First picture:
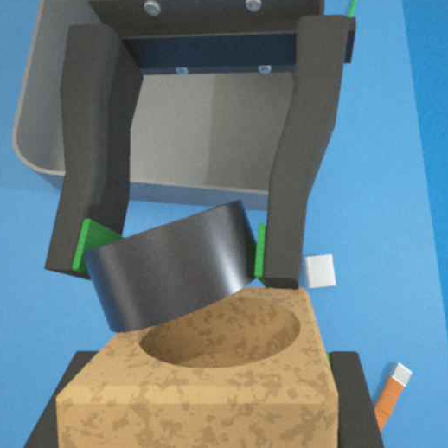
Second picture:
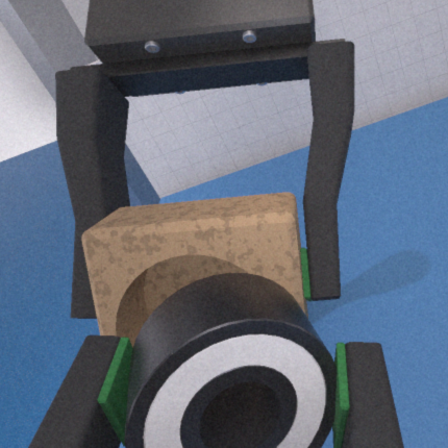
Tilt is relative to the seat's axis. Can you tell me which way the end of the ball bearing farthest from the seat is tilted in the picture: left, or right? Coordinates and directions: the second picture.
Right
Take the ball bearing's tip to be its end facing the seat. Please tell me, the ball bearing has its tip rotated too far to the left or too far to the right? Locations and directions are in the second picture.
Too far to the left.
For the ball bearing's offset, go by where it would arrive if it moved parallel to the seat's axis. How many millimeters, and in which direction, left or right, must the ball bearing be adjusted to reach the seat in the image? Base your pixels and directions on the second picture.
8.5 mm, left
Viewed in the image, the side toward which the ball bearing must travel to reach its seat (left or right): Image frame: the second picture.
Left
